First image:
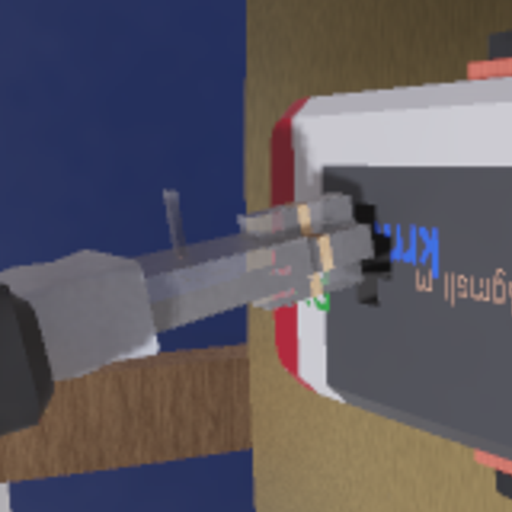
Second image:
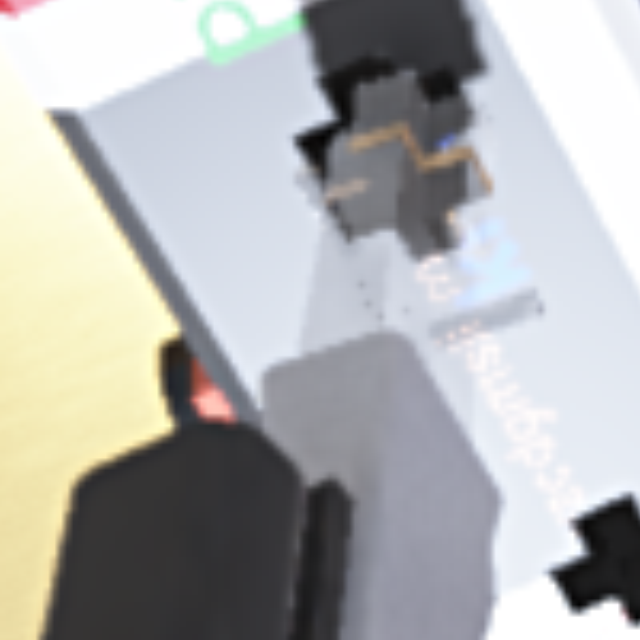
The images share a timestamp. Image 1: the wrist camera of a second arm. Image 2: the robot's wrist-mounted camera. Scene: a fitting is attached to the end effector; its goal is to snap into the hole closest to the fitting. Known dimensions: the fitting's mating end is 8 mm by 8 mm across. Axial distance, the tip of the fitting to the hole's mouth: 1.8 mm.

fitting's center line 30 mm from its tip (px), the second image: [372, 559]
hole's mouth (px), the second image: [386, 130]
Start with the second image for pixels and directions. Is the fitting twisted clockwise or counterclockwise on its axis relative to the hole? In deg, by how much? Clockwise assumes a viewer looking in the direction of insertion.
clockwise, 1 deg
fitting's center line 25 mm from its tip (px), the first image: [91, 306]
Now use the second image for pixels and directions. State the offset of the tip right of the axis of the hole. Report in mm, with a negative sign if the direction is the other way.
1.5
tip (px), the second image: [414, 131]
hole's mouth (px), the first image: [366, 254]
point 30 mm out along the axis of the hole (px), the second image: [418, 470]
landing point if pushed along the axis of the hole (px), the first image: [364, 236]
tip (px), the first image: [347, 237]
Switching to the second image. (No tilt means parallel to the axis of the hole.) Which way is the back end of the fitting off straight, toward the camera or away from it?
Away from the camera, by 8°.
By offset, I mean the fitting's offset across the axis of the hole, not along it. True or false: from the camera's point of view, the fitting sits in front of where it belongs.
True
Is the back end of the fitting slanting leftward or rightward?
It slants leftward.
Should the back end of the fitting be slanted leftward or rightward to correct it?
It should be slanted rightward.
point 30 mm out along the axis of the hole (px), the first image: [39, 273]
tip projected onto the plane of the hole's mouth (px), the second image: [413, 114]
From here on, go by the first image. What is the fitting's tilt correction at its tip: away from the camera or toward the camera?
The tip needs 4° toward the camera.
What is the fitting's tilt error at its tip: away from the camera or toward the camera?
The tip is off by 4° away from the camera.
